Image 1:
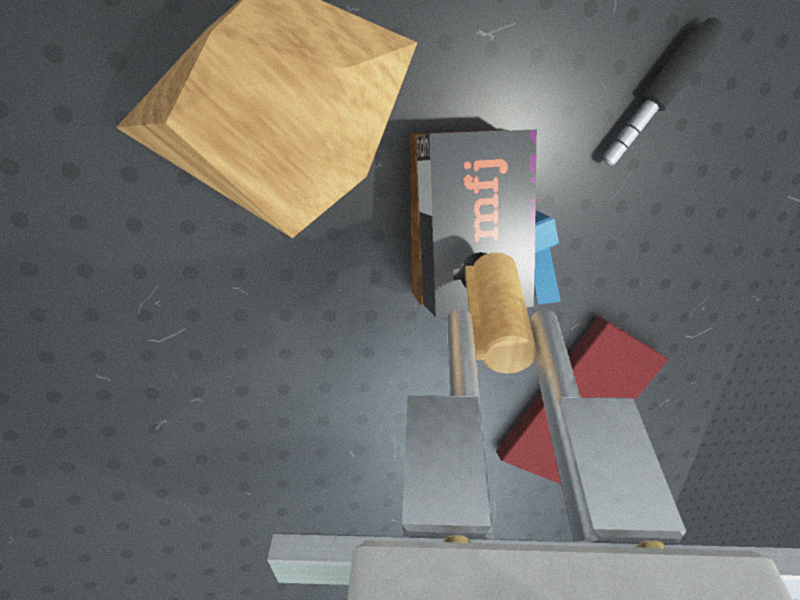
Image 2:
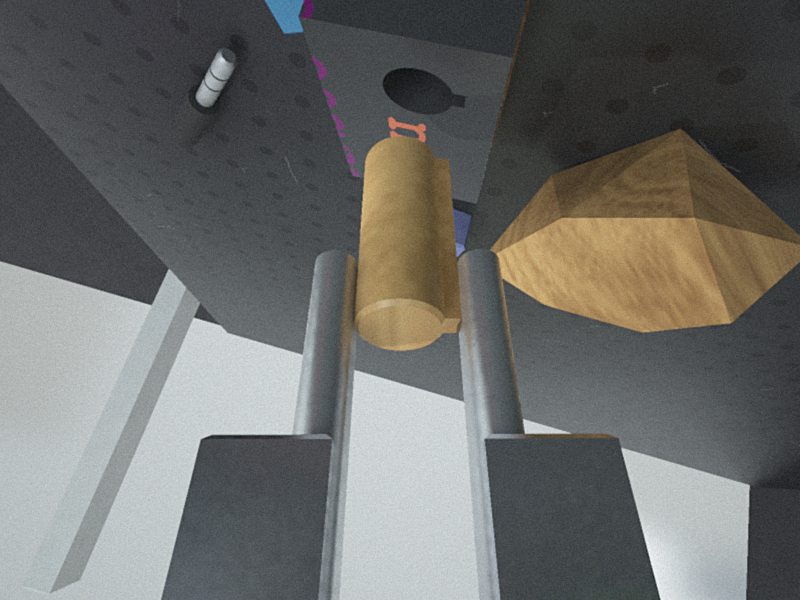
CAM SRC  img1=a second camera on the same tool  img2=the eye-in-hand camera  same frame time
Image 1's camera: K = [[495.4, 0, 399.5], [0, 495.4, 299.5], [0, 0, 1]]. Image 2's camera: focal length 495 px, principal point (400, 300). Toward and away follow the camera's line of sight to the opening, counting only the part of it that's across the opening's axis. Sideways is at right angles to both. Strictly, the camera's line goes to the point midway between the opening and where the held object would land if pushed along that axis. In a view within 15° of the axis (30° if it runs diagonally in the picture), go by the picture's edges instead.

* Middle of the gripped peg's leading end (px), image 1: (494, 269)
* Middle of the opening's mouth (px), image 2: (417, 92)
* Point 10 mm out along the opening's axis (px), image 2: (406, 134)
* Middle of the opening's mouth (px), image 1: (479, 272)
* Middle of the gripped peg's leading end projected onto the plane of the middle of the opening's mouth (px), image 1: (479, 261)
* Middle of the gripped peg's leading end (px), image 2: (401, 164)
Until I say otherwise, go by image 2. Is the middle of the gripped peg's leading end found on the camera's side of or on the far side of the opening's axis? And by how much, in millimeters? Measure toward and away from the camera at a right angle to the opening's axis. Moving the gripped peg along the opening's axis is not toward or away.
Far side, 4.1 mm
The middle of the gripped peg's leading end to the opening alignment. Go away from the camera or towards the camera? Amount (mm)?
Towards, 4.1 mm
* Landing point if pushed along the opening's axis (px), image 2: (418, 104)
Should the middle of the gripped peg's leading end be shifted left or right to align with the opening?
Left
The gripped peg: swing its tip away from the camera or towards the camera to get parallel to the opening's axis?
Towards
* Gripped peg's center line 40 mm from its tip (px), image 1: (508, 350)
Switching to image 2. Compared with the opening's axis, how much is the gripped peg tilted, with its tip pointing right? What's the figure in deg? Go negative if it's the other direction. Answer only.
-10
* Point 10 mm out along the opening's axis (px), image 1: (489, 277)
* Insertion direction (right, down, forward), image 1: [-0.21, -0.25, 0.95]
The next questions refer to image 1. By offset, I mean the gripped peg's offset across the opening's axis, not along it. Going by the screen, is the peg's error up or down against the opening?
The error is up on the screen.
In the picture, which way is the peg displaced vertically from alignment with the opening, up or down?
Up
